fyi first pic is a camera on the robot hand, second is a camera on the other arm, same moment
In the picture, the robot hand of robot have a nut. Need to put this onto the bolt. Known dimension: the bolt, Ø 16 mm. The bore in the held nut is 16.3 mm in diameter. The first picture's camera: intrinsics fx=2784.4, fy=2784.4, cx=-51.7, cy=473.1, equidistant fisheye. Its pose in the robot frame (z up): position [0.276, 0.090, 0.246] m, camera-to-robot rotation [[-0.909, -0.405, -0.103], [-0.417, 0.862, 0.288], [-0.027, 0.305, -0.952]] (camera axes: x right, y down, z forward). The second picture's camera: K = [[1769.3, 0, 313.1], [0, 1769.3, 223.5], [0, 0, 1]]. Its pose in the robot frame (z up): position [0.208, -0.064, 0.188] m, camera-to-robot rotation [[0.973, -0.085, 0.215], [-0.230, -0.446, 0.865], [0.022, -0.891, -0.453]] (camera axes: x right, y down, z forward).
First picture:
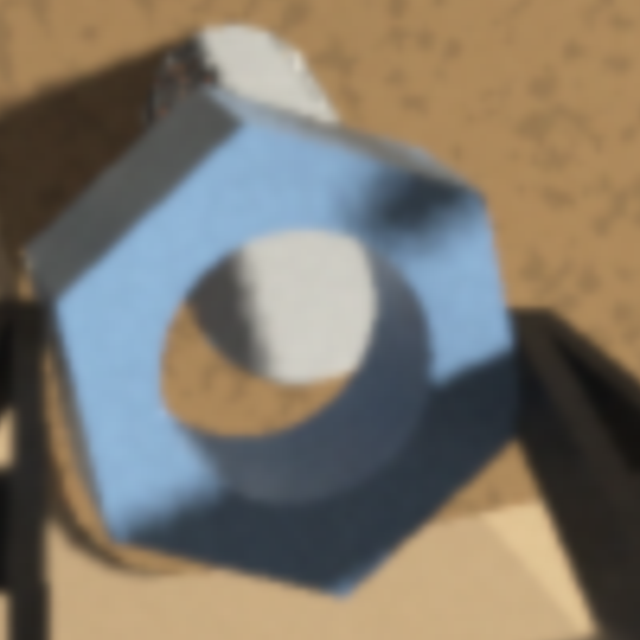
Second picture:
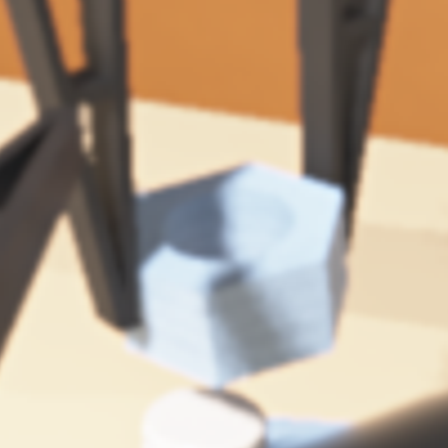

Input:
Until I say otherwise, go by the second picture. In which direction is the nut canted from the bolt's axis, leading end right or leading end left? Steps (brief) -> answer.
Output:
Leading end at [240, 316]
10 mm back along its center line: [231, 249]
If it were straight, that would be at [240, 245]
The difference has a component of 9.3 px left
At about 8.25 px/mm, that's 9.3 / 8.25 = 1.1 mm
Its tail end leans asin(1.1 / 10) = 6° that way, so its leading end points right
Answer: right

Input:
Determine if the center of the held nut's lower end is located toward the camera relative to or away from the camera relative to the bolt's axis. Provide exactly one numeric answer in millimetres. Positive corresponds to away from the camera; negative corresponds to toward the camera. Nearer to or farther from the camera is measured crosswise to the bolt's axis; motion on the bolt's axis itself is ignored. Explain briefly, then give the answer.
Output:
The second picture: leading end at [240, 316], bolt at [205, 417]
The first picture: leading end at [247, 310], bolt at [297, 276]
Let g be the gap along the axis, d the offset away from the second picture's camera, and s the offset to the right in the second picture
s ≈ 4.3 mm
In the second picture it looks 12.4 mm out along the axis: 0.84 g + 0.55 d - 0.01 s = 12.4
In the first picture it looks -3.7 mm across the axis (right is positive): -0.85 d - 0.53 s = -3.7
Solving: g = 13.7 mm, d = 1.7 mm
Answer: 1.7

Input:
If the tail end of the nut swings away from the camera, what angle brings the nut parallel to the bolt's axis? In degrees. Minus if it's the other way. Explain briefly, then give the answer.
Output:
Leading end at [240, 316]
10 mm back along its center line: [231, 249]
If it were straight, that would be at [240, 245]
The difference has a component of 3.2 px toward the camera
At about 3.84 px/mm, that's 3.2 / 3.84 = 0.8 mm
Its tail end leans asin(0.8 / 10) = 5° that way, so its leading end points away from the camera
Answer: 5

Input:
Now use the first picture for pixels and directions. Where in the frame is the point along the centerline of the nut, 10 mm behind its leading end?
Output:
[284, 352]

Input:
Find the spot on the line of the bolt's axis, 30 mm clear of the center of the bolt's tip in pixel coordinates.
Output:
[346, 401]

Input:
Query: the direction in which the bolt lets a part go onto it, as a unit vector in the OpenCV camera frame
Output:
[0.03, -0.30, 0.95]

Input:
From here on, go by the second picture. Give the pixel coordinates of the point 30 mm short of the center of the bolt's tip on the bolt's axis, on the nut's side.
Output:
[204, 205]

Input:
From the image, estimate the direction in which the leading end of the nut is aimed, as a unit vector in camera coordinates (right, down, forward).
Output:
[0.09, 0.84, 0.53]

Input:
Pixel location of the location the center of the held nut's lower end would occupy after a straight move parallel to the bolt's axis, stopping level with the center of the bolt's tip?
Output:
[239, 409]

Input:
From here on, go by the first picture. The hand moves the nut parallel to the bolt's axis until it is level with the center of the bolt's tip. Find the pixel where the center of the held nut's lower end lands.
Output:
[231, 259]
